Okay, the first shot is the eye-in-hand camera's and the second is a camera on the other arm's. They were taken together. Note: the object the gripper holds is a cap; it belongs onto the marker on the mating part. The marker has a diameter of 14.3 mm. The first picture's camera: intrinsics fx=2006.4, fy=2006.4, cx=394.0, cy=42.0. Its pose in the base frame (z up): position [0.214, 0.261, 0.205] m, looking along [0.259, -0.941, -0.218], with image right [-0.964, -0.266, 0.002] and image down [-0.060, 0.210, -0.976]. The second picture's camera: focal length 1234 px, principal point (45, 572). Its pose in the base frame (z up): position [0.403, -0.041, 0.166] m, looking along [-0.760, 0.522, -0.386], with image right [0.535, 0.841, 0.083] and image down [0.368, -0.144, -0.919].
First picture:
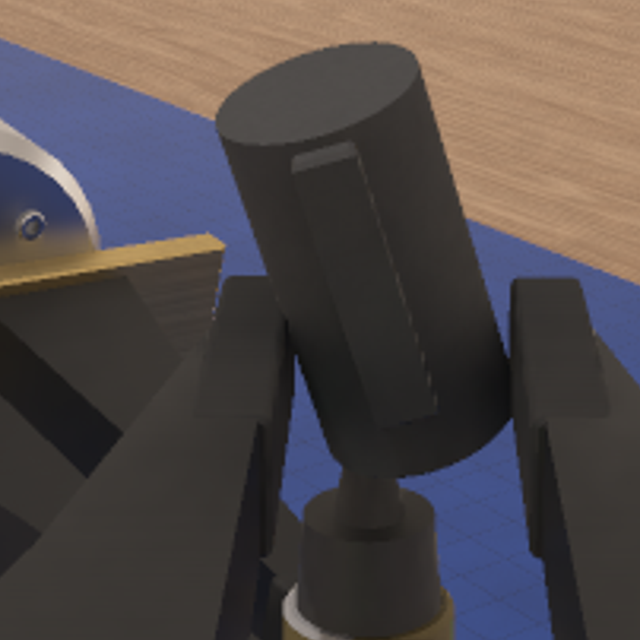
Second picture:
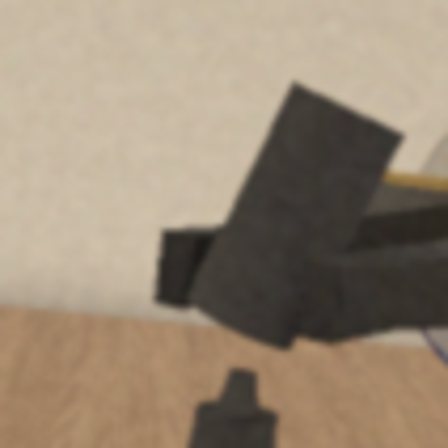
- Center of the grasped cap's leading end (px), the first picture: (422, 417)
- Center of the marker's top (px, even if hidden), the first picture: (368, 452)
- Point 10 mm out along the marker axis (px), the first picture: (368, 354)
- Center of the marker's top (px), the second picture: (242, 371)
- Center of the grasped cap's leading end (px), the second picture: (239, 324)
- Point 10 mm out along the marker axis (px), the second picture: (252, 306)
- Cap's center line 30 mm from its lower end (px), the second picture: (333, 139)
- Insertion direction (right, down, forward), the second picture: [-0.08, 0.92, 0.39]
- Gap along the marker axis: 5.8 mm
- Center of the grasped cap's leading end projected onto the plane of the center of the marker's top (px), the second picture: (234, 360)
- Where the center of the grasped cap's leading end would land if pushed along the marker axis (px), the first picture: (422, 475)
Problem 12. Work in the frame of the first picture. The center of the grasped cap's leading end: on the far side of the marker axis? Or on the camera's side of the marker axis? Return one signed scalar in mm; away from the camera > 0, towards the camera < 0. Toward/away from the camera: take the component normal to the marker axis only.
-5.2
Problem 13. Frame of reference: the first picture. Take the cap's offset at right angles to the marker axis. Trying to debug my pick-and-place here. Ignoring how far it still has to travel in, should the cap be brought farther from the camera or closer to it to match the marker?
Farther
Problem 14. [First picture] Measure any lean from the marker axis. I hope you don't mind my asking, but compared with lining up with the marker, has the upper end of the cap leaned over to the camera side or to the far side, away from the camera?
Camera side
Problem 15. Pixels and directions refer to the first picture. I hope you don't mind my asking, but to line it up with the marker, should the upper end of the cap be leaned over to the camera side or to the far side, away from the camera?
Far side
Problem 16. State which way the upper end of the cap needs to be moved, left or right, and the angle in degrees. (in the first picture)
Right, 16 degrees
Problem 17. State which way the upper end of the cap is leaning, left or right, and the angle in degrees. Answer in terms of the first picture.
Left, 16 degrees
